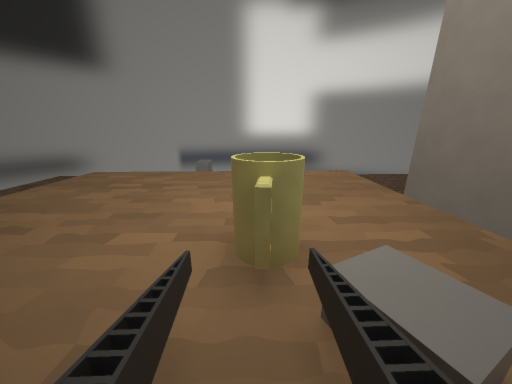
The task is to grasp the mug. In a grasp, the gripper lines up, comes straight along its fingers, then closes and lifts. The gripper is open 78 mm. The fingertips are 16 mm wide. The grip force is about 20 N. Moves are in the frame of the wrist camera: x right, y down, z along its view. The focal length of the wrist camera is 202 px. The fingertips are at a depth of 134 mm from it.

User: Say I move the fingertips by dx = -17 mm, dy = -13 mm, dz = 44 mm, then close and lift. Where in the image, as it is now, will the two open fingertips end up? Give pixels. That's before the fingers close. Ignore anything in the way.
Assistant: [187, 228] and [276, 227]

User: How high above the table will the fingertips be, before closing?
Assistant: 45 mm

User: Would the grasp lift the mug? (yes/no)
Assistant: yes

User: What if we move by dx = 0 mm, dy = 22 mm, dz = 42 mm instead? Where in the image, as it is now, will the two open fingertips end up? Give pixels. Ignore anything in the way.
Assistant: [206, 268] and [296, 266]

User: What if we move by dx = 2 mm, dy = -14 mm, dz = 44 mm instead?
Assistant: [209, 227] and [297, 226]
